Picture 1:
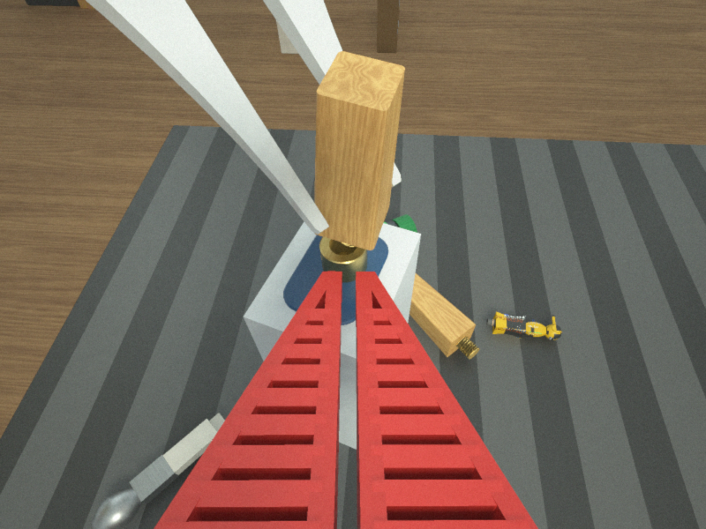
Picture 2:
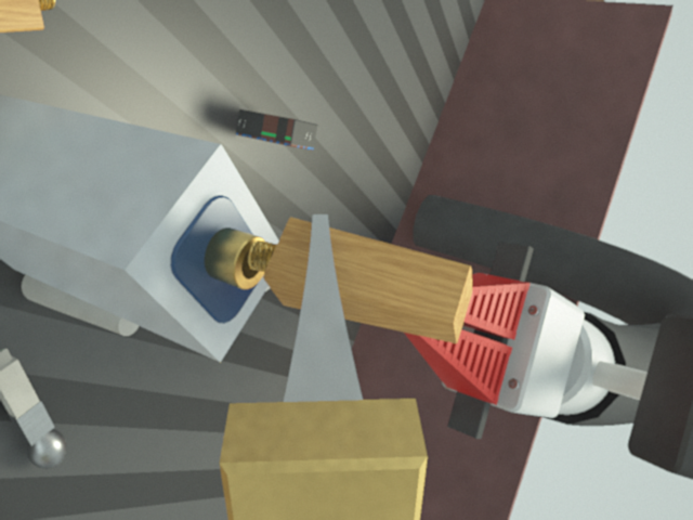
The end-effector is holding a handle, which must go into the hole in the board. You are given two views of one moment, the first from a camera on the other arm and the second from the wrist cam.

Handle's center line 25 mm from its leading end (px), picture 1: (354, 193)
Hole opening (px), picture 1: (343, 244)
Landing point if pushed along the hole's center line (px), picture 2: (251, 253)
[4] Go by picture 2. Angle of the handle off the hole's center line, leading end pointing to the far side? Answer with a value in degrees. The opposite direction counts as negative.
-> -6.7
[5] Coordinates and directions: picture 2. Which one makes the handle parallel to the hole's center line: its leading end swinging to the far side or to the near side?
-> Far side
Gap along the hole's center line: 2 mm
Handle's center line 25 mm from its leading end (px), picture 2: (326, 271)
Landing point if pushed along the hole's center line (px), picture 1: (351, 239)
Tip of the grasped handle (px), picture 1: (351, 236)
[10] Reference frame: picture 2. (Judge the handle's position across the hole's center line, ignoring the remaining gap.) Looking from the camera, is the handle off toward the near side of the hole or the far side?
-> Near side
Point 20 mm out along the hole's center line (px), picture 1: (340, 206)
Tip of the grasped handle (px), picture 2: (255, 254)
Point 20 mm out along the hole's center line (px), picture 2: (302, 280)
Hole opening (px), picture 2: (252, 263)
